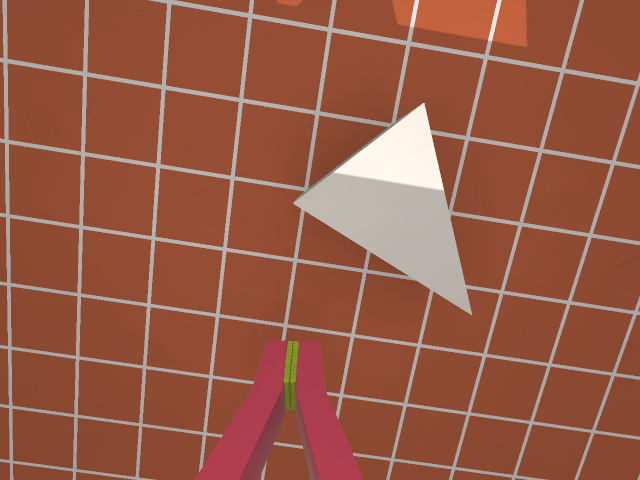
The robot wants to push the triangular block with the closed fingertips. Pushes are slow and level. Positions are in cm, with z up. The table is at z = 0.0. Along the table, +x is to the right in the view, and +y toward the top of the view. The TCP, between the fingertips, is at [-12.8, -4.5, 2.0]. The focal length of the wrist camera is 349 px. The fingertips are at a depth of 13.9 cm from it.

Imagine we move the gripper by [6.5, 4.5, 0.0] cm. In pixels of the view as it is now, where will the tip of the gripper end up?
[467, 243]

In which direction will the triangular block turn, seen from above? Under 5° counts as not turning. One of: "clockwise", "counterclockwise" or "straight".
counterclockwise

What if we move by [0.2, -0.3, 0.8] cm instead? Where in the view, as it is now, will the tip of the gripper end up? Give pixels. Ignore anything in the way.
[297, 374]

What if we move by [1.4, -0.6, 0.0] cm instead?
[329, 368]
